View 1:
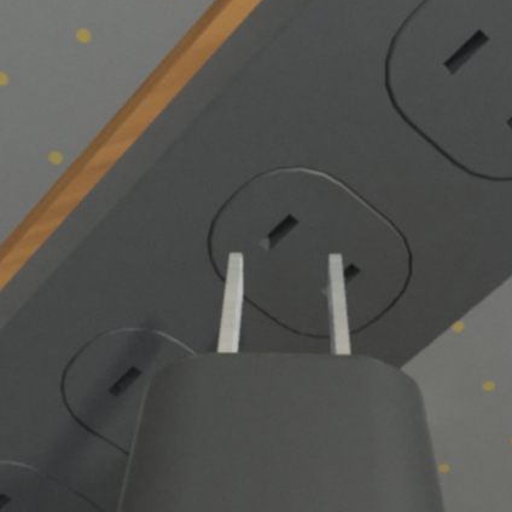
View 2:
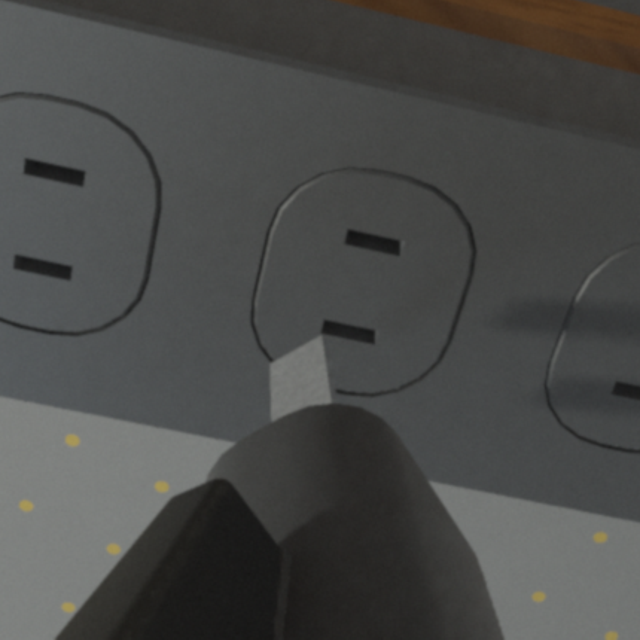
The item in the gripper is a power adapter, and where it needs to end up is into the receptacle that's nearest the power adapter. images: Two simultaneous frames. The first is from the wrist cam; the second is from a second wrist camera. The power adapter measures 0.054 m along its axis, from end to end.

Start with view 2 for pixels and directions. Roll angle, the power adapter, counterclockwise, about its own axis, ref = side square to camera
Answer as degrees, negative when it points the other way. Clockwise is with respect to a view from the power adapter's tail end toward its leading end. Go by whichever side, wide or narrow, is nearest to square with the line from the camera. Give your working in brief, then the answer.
Across its leading end, its midline runs from (302, 409) to (353, 381)
Square to the camera, that would run from (299, 400) to (356, 390)
So it's rolled about 22° counterclockwise
Final answer: +22
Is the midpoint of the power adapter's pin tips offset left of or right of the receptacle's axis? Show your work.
Leading end at (328, 395), receptacle at (361, 288)
Gap along the axis ≈ 11.4 mm
Pushed straight in, it lands at (333, 332)
Its miss has a component of 25.7 px left
Scale that way ≈ 8.26 px/mm
Offset = 25.7 / 8.26 = 3.1 mm
Final answer: left
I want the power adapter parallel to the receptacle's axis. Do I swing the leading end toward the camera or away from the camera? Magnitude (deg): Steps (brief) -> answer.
Leading end at (328, 395)
20 mm back along its center line: (348, 542)
If it were straight, that would be at (314, 555)
The difference has a component of 11.7 px toward the camera
At about 8.96 px/mm, that's 11.7 / 8.96 = 1.3 mm
Its tail end leans asin(1.3 / 20) = 4° that way, so its leading end points away from the camera
Final answer: toward, 4°
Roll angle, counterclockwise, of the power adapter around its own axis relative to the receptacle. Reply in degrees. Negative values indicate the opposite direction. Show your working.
Across its leading end, its midline runs from (302, 409) to (353, 381)
Matched to the receptacle, that would run from (299, 392) to (356, 398)
So it's rolled about 42° counterclockwise
Final answer: +42
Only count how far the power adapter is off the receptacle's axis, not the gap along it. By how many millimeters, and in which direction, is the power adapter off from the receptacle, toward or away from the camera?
6.4 mm away from the camera
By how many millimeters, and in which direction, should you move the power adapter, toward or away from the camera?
6.4 mm toward the camera
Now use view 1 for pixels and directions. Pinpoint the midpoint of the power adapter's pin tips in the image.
(285, 269)
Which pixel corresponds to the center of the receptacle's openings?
(310, 257)
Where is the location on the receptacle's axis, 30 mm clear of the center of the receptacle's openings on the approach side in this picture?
(322, 425)
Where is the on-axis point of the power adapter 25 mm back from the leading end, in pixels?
(282, 461)
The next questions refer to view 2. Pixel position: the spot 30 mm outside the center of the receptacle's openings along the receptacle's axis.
(355, 485)
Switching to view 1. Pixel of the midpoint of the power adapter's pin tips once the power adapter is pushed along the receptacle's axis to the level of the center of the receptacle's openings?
(284, 222)
